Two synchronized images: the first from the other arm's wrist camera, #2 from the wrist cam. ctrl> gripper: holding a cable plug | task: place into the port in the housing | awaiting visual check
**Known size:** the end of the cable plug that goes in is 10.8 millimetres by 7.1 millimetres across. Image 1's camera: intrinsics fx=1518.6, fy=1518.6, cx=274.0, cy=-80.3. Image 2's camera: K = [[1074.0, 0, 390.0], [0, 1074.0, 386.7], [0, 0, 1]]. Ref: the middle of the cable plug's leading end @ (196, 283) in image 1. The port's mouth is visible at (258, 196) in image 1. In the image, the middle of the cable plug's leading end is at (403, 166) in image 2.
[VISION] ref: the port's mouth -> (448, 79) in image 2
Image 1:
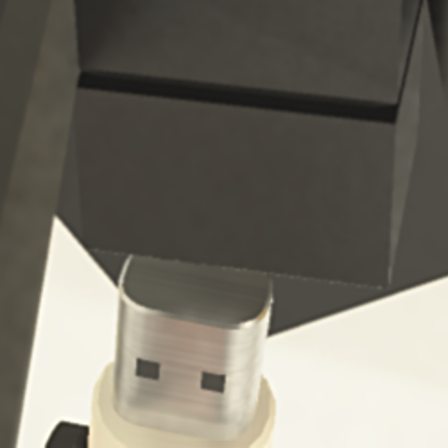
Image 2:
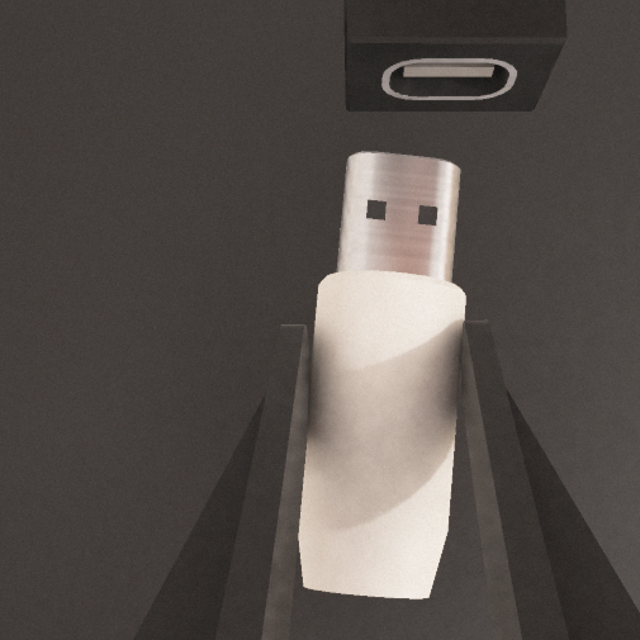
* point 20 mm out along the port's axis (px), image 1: (259, 414)

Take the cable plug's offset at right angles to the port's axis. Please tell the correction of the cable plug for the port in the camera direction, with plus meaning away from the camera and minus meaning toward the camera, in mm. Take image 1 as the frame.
-1.3 mm

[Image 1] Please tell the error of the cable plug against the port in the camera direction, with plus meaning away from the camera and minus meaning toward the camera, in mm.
+1.3 mm

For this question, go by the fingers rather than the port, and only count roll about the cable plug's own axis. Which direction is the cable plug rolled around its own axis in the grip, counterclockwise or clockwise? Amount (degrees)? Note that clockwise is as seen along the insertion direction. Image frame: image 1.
5 degrees clockwise
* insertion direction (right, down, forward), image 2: [-0.02, -0.99, 0.15]
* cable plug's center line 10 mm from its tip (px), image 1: (186, 382)
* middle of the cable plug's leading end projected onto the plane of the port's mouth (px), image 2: (401, 80)
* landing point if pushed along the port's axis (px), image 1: (193, 185)
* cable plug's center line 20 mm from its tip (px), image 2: (385, 373)

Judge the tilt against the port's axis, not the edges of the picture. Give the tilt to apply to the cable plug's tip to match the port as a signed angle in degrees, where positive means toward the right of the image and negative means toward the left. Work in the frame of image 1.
-6°

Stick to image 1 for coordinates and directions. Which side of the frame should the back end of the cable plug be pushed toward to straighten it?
Right

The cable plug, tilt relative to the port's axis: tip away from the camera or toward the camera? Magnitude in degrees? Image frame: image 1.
3 degrees toward

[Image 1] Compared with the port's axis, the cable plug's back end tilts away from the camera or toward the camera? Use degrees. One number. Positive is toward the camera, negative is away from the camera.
-3

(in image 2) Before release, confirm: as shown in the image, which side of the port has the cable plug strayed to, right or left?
Left

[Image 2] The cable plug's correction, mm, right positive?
4.6 mm

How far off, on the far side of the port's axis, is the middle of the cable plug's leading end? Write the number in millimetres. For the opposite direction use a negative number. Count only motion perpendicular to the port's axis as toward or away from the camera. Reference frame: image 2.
-0.2
